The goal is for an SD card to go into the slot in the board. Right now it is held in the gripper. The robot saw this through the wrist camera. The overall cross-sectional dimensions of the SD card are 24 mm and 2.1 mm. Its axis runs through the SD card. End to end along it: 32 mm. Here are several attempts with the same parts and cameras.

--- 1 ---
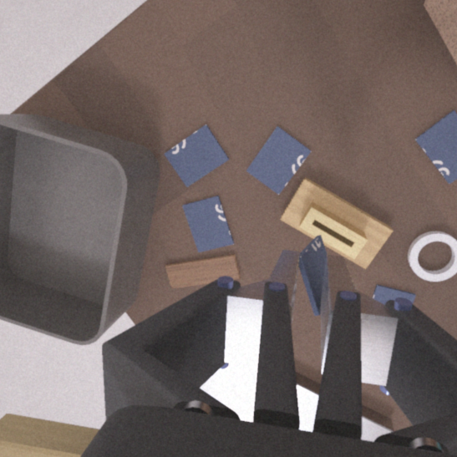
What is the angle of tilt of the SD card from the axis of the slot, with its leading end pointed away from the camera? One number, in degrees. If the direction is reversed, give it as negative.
4
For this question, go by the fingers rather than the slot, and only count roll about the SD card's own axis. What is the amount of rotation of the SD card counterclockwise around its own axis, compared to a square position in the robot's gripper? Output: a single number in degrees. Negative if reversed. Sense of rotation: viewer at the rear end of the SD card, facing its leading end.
24
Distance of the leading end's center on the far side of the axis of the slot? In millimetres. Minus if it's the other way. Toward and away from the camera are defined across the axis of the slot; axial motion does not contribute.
2.5
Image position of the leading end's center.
(326, 259)
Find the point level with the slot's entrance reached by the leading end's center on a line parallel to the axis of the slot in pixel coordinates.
(325, 238)

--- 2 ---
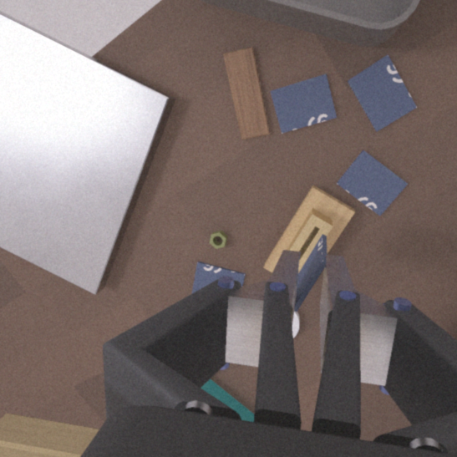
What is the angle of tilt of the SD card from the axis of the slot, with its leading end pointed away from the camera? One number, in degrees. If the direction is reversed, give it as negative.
0
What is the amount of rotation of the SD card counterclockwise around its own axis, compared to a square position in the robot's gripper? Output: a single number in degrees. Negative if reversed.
-24
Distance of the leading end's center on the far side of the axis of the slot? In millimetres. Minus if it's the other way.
-6.4
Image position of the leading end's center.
(311, 255)
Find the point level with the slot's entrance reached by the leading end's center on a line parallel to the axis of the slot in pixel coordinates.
(312, 235)
